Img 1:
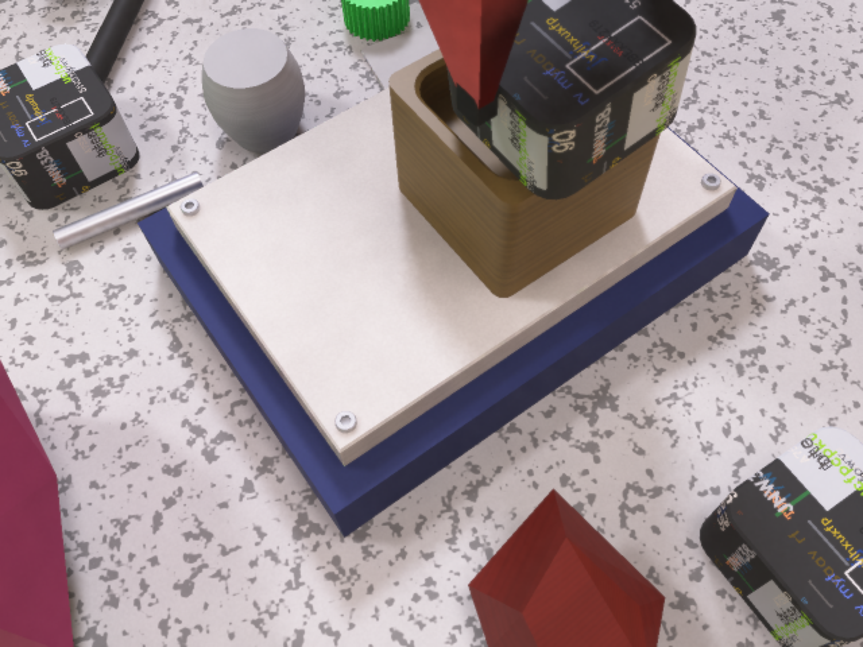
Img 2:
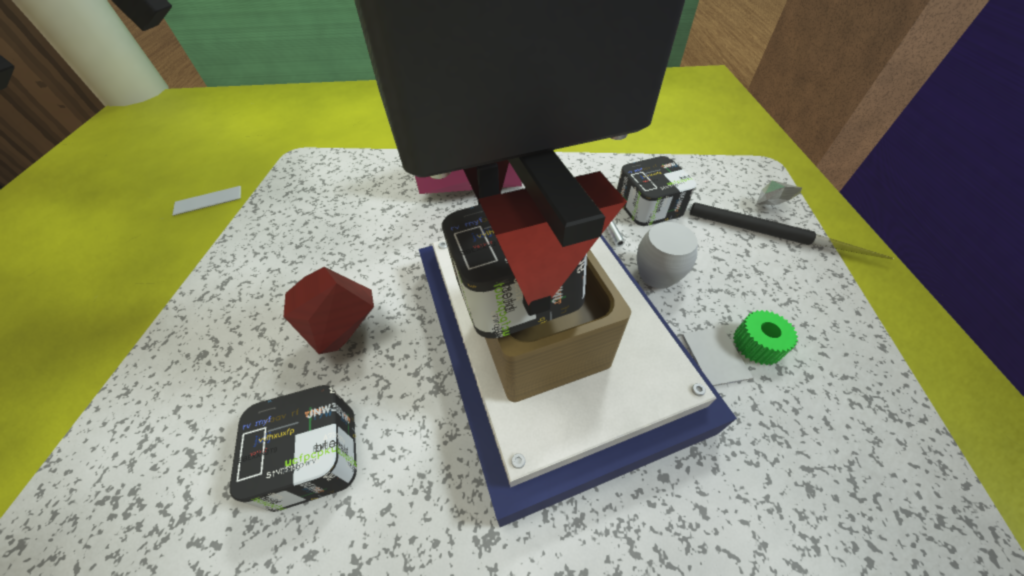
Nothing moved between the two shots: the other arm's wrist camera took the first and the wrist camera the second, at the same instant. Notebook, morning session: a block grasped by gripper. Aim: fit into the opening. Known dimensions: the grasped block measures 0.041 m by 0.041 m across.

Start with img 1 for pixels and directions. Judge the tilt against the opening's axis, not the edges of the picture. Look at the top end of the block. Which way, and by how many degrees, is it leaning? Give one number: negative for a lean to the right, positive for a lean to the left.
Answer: +4°
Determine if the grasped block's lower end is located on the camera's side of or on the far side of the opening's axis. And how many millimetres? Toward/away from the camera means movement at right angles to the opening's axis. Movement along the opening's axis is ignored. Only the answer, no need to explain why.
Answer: 8 mm to the camera's side
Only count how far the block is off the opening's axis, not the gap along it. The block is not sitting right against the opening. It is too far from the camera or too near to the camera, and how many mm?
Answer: Too near to the camera, by 8 mm.
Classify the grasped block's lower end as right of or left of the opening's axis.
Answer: Right
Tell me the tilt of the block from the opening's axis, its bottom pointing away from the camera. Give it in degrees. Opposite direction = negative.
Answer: 6
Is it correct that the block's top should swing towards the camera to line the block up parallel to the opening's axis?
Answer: No
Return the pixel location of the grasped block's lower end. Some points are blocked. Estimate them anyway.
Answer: (561, 106)
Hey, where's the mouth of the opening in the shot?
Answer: (526, 93)
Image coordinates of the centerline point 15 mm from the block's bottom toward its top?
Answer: (564, 62)
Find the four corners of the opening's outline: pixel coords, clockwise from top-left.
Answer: (406, 81), (538, 10), (649, 105), (512, 187)
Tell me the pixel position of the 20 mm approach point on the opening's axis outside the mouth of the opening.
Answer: (532, 27)
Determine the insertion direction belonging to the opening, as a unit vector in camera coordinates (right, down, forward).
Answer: [0.03, 0.49, 0.87]
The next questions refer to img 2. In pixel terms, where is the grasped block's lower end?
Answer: (517, 287)
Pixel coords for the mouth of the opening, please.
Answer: (545, 284)
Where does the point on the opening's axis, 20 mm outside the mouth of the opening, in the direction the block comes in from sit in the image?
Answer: (547, 249)
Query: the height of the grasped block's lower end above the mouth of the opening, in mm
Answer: 5
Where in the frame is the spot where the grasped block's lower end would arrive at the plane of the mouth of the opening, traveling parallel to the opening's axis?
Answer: (517, 294)
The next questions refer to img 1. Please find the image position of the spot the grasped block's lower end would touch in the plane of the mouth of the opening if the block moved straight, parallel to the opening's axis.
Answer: (559, 121)
